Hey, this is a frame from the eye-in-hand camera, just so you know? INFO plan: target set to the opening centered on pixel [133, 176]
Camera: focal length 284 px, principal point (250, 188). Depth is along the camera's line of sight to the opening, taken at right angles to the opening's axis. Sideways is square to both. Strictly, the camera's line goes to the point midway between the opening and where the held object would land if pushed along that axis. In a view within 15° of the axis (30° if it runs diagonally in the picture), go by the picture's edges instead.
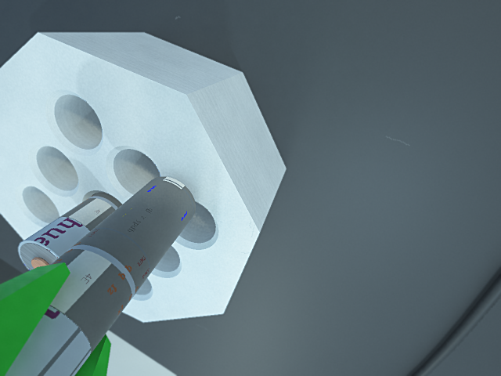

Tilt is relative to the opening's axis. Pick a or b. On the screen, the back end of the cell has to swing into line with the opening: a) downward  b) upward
b

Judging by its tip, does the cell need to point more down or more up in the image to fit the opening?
down

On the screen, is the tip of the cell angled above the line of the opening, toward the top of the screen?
Yes

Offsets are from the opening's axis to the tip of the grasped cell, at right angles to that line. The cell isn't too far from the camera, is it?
No, it isn't.

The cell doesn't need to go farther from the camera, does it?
Yes, it does.

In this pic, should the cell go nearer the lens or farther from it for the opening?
Farther

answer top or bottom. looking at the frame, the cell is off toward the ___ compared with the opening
bottom

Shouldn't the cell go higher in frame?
Yes

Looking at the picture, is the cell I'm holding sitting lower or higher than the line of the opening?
lower
